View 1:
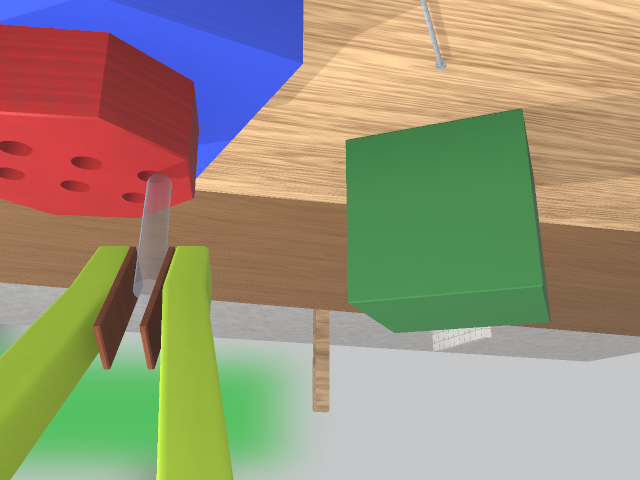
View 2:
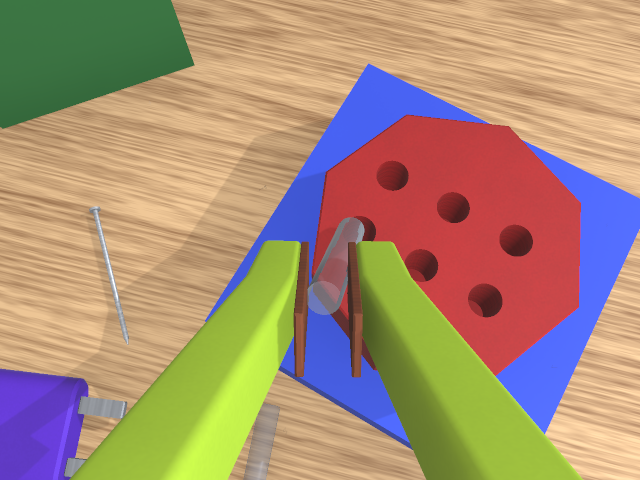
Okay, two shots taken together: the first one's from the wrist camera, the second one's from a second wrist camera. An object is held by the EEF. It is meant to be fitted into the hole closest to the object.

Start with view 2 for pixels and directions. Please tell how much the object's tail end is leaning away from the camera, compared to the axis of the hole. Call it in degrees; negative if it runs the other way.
-34.6
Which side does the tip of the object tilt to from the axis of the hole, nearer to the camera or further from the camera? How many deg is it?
34.6 degrees further
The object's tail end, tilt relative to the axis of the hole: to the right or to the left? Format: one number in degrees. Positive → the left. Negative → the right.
3.8
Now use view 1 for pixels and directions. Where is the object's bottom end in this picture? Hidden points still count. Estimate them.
(159,182)
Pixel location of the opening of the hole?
(152,176)
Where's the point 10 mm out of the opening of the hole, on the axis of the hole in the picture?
(150,204)
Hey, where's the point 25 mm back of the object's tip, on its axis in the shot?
(155,225)
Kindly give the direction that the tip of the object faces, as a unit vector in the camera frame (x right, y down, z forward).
[-0.15, -0.60, 0.79]
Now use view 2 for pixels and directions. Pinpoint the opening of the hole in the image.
(359,231)
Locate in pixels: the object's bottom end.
(351,229)
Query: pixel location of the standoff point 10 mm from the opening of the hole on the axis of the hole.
(361,221)
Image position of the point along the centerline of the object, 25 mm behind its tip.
(340,255)
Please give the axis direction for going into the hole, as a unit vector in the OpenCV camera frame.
[0.01, 0.29, 0.96]
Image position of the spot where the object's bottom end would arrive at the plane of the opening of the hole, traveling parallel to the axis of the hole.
(351,231)
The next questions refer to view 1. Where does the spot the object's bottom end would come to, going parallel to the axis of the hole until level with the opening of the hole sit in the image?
(160,177)
